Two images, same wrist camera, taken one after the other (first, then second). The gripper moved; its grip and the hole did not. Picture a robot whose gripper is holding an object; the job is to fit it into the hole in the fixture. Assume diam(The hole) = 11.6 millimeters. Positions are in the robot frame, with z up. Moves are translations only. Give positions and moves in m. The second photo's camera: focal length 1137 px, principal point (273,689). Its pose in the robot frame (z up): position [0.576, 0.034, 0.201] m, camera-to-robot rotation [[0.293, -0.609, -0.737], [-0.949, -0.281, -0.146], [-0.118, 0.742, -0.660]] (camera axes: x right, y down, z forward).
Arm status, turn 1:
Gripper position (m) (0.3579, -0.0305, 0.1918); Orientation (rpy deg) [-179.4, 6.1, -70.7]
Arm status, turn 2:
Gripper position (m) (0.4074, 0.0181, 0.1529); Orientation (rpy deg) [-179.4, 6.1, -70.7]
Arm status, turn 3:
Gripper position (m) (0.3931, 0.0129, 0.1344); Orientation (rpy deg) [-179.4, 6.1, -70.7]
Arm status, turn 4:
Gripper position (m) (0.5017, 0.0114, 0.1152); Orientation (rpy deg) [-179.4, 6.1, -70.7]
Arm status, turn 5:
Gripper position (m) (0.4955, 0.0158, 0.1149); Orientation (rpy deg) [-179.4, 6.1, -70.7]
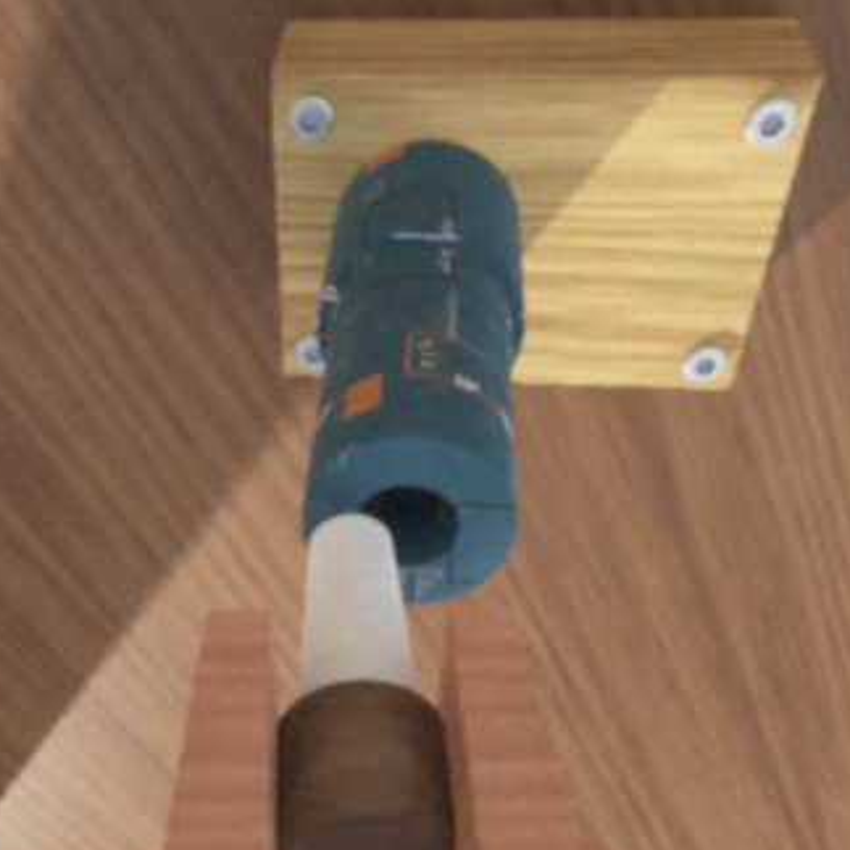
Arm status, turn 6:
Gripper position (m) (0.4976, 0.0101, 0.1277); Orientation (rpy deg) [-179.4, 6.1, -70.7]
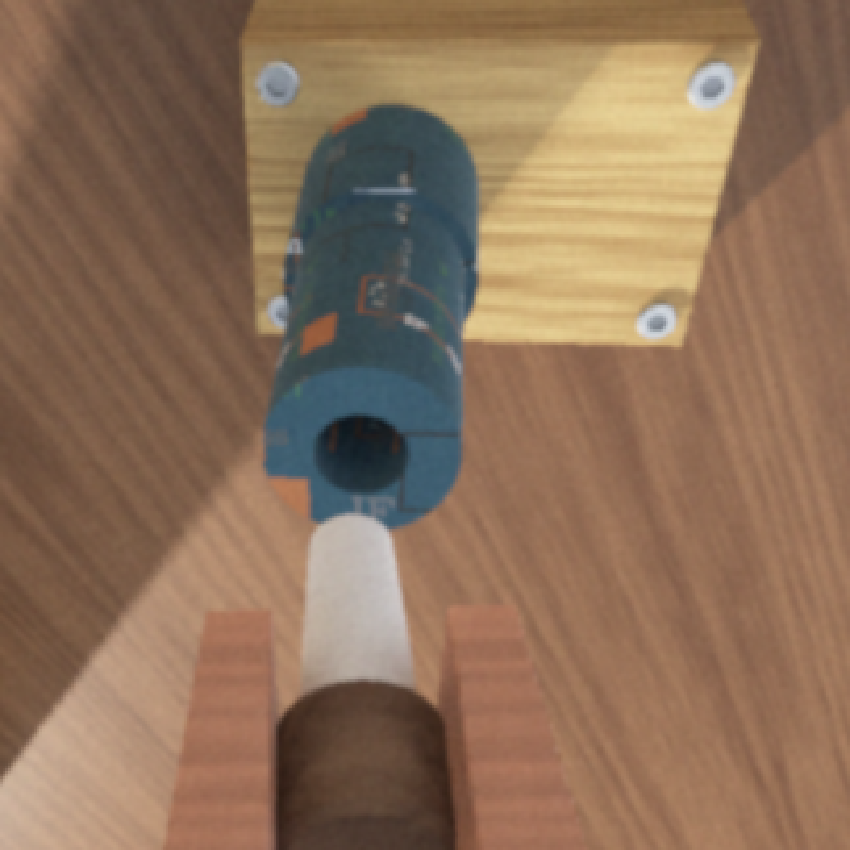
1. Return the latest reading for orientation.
[-179.4, 6.1, -70.7]

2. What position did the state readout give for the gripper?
(0.4976, 0.0101, 0.1277)

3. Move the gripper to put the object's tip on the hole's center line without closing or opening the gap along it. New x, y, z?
(0.4976, 0.0101, 0.1277)
